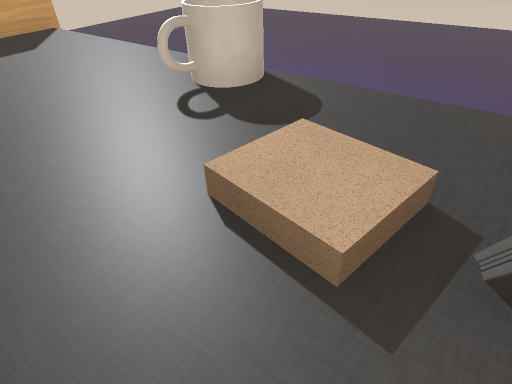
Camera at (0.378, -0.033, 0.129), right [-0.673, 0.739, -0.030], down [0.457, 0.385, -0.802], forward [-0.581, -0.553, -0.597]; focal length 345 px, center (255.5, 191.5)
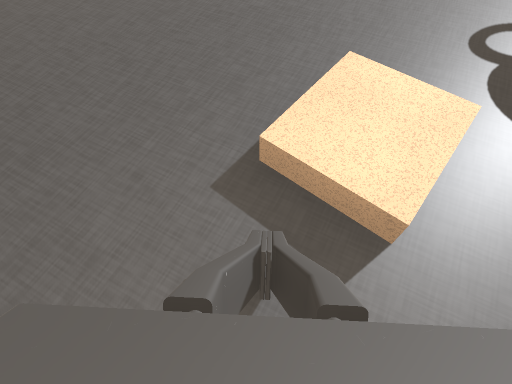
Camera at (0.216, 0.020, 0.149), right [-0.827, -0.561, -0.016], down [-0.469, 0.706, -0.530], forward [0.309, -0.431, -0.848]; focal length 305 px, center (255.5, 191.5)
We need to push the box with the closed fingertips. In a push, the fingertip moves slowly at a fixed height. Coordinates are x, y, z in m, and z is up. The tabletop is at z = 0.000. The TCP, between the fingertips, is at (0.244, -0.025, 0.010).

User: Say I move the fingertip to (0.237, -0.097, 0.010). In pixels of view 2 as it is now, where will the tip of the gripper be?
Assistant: (345, 160)

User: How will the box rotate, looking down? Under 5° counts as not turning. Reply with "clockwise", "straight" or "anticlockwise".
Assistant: straight

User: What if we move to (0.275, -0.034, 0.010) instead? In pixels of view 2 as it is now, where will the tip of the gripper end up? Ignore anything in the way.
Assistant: (226, 206)

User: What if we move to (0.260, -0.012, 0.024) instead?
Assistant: (219, 245)
